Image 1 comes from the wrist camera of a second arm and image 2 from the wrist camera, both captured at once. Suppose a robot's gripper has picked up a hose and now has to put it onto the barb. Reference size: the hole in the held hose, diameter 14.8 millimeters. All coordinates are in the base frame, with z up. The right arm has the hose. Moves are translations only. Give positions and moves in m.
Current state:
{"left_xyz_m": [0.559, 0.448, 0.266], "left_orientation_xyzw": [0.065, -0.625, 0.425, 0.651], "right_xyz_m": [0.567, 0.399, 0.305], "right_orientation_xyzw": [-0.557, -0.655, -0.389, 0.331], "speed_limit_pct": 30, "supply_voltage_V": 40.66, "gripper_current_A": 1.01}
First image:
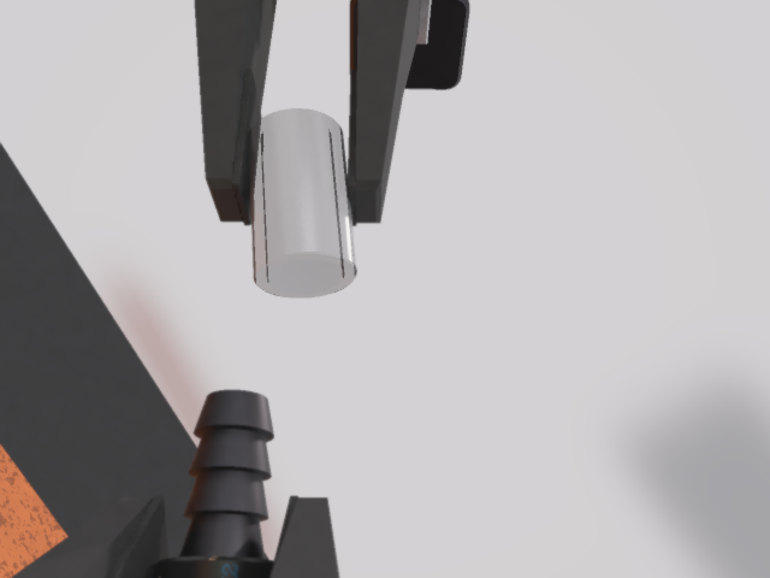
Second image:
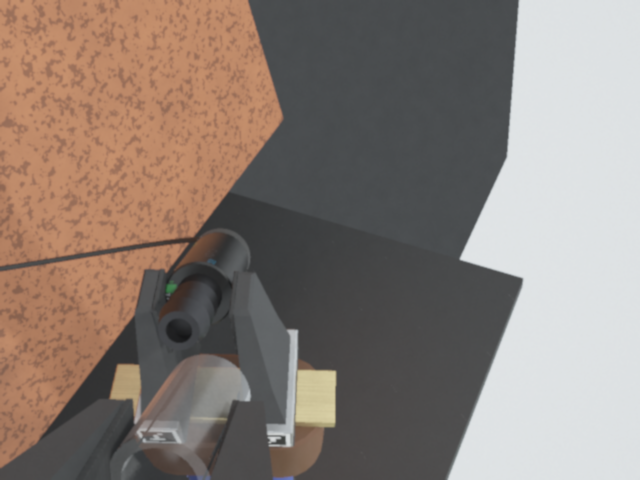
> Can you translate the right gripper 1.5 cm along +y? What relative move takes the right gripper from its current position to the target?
[0.000, 0.015, 0.000]
